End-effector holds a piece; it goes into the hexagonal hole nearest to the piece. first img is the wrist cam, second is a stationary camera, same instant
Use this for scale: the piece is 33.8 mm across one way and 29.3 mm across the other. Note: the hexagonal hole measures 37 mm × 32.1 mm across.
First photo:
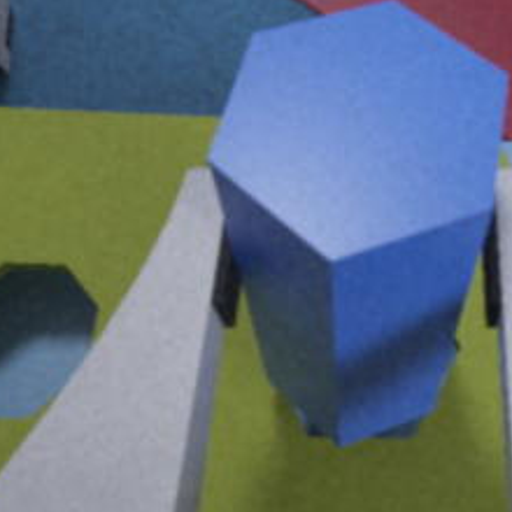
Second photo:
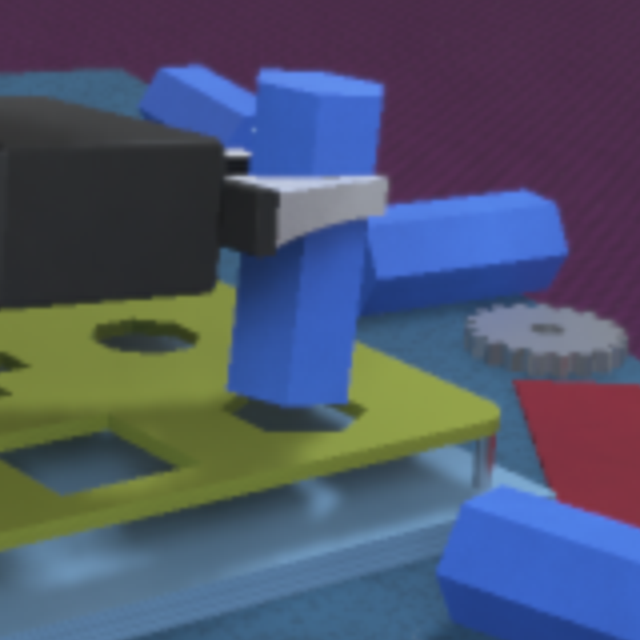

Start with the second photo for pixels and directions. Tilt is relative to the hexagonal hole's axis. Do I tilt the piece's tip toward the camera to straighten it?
No.
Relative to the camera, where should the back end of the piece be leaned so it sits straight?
Toward the camera
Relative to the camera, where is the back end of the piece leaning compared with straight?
Away from the camera
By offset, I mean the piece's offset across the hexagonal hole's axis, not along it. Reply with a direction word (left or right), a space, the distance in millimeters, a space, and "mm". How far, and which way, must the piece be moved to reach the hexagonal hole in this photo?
right 2.1 mm
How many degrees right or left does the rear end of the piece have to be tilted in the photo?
3° left.
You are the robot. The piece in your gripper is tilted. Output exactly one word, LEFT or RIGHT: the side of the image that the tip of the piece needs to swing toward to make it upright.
RIGHT
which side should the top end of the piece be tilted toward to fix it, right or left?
left
